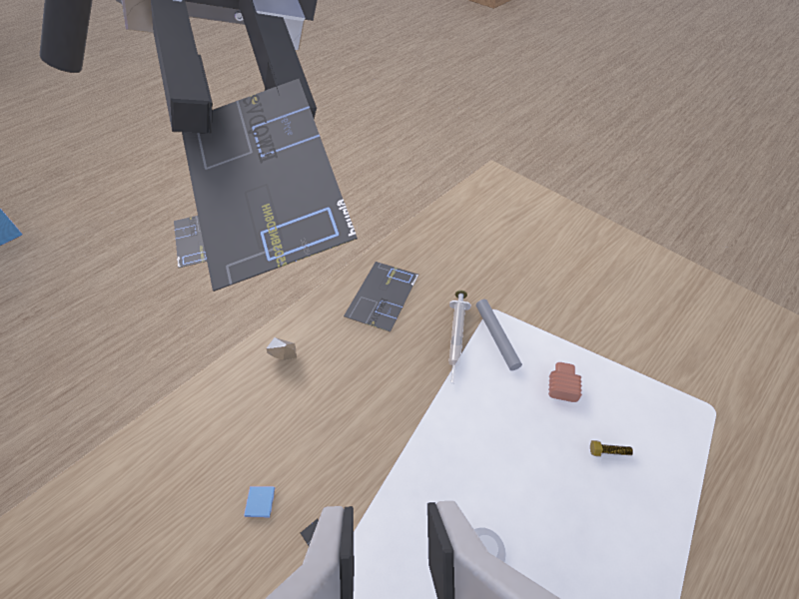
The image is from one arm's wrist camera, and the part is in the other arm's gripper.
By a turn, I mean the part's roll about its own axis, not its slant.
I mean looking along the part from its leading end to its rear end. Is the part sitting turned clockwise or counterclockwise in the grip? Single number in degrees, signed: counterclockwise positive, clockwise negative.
28

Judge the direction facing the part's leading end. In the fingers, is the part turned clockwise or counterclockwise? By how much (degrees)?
28° counterclockwise
